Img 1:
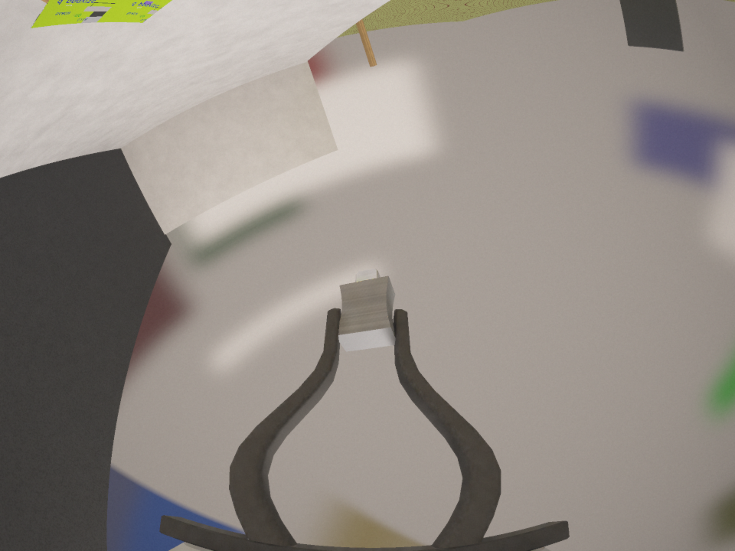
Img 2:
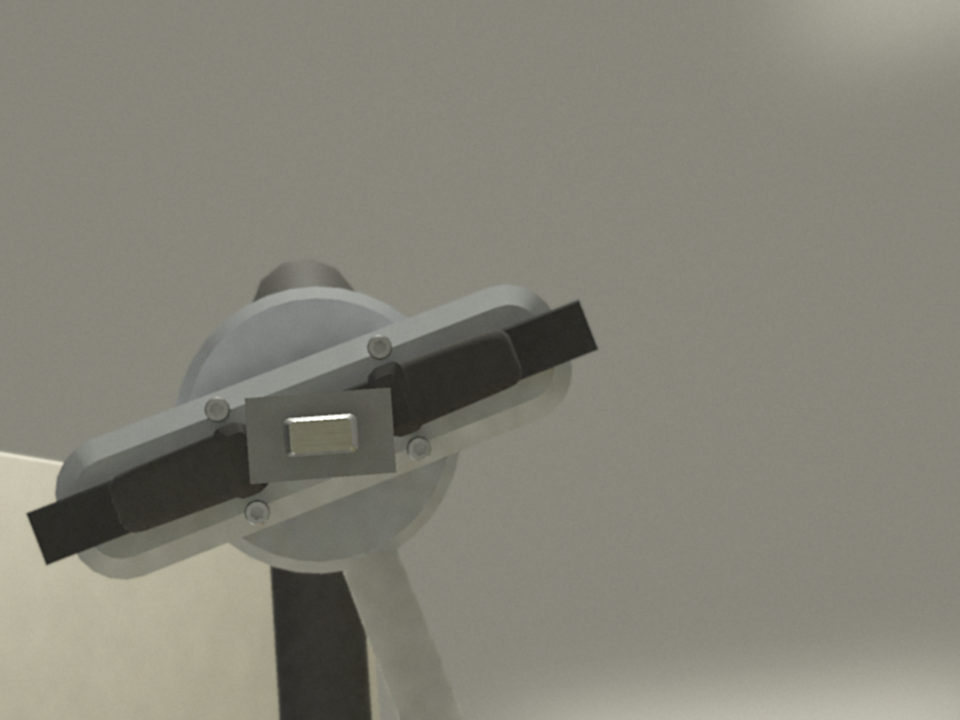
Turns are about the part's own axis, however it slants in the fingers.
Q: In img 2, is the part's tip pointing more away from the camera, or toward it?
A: toward
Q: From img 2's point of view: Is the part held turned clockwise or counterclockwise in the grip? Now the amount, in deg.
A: clockwise, 17°
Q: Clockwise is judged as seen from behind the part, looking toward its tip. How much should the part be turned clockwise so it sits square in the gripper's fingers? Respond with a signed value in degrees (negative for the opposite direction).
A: 17
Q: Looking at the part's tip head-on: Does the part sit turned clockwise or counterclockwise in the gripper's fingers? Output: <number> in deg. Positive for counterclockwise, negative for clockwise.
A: -17
